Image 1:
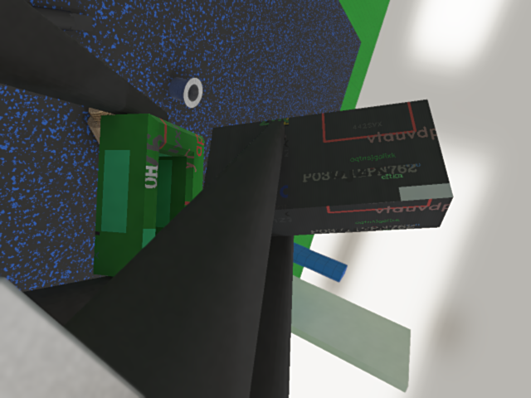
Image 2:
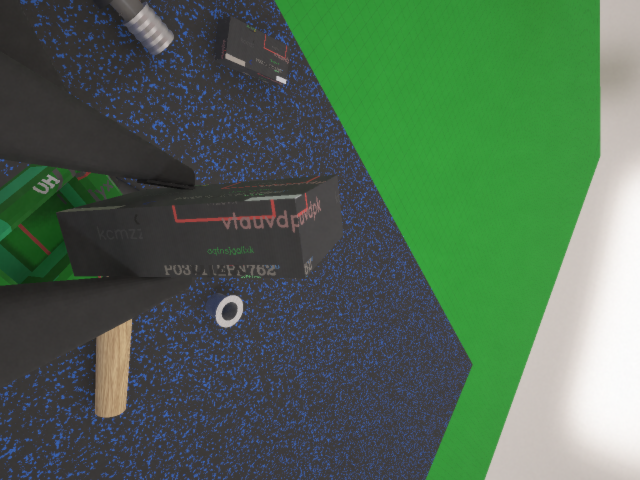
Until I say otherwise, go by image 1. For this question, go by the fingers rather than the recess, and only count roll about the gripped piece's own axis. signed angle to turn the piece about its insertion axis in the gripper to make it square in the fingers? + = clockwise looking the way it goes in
+16.8°
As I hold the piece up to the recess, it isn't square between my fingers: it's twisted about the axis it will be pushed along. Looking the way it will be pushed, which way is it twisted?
Counterclockwise
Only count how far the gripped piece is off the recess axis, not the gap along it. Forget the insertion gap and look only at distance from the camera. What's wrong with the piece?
Too far from the camera.
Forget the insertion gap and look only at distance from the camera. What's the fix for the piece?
Move it toward the camera.
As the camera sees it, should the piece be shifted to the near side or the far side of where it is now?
the near side
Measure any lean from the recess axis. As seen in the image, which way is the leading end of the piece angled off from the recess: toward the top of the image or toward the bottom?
bottom
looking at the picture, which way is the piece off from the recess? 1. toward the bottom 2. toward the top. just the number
2
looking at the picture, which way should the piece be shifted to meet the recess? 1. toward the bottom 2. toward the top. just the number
1
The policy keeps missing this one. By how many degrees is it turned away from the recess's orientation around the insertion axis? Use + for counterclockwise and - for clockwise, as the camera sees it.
-28.3°
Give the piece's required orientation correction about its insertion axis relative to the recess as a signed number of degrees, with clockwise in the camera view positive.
-28.3°
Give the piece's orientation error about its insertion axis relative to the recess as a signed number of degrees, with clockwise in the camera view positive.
28.3°
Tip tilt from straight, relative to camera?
2.7° toward the camera.
